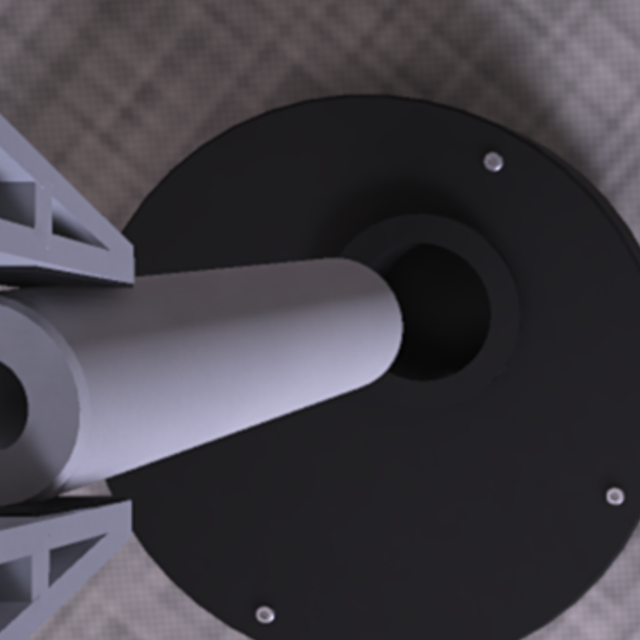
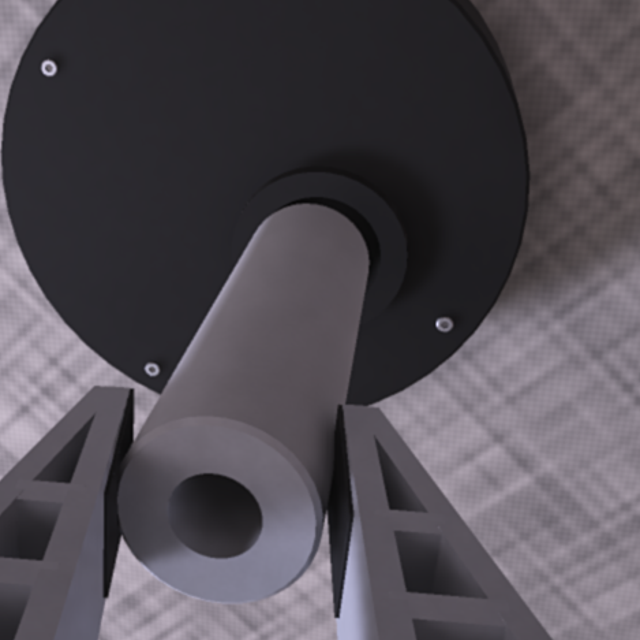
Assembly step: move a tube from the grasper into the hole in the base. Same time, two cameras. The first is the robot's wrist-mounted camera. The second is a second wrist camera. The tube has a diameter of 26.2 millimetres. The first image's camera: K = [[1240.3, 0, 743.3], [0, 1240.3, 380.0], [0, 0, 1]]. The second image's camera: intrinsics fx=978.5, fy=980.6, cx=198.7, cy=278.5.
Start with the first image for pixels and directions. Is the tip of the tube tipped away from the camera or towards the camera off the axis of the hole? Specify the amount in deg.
Towards, 6°
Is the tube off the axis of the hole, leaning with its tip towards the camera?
Yes
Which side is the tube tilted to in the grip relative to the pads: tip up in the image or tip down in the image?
Up
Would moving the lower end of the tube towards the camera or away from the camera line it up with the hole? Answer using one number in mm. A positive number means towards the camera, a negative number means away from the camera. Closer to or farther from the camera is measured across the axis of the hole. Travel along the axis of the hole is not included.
9.6
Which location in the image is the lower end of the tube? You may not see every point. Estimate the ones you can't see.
(338, 324)
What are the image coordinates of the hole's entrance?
(421, 312)
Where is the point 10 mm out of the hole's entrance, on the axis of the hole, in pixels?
(409, 316)
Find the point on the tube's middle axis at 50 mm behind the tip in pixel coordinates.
(206, 353)
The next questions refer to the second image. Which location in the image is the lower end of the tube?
(307, 262)
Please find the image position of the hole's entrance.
(317, 255)
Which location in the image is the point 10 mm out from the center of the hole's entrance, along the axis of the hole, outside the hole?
(313, 272)
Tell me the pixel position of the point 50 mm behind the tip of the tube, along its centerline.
(274, 352)
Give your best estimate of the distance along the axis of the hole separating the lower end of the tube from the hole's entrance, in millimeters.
26.8 mm
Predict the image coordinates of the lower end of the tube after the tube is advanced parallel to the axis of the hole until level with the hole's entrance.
(320, 217)
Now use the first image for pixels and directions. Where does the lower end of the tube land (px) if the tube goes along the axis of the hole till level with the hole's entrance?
(376, 313)
